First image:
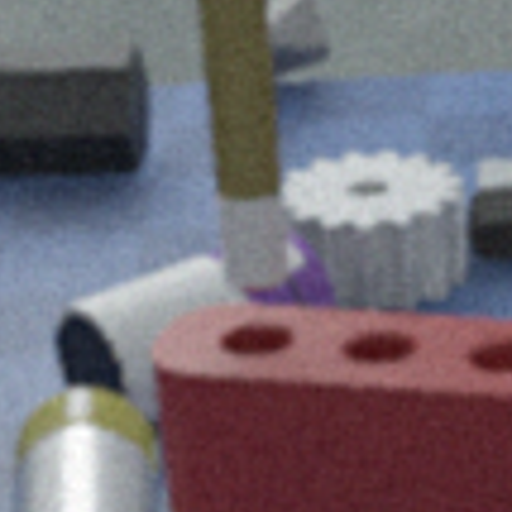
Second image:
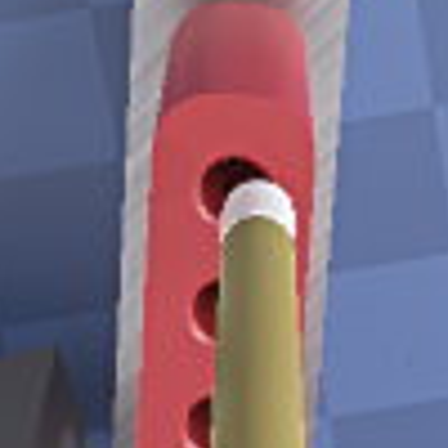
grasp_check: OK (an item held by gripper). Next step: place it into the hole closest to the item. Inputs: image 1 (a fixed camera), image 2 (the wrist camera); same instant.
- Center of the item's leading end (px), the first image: [257, 280]
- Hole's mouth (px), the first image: [256, 339]
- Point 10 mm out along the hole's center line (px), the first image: [250, 278]
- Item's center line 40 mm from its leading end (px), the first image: [234, 26]
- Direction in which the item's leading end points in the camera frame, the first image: [0.04, 0.86, 0.50]
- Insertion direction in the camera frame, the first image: [0.04, 0.86, 0.50]
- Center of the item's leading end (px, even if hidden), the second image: [257, 211]
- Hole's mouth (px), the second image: [233, 192]
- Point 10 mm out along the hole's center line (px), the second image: [233, 215]
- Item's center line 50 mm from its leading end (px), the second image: [257, 358]
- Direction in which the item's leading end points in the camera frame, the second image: [0.00, -0.28, 0.96]
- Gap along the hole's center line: 8.2 mm
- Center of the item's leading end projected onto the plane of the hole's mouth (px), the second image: [257, 192]
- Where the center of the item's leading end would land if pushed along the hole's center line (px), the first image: [262, 329]
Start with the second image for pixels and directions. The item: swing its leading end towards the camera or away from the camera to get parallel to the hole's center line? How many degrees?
0°
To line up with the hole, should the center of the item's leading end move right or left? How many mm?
Left, 3.5 mm
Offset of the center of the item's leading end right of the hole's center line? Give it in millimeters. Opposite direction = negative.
3.5
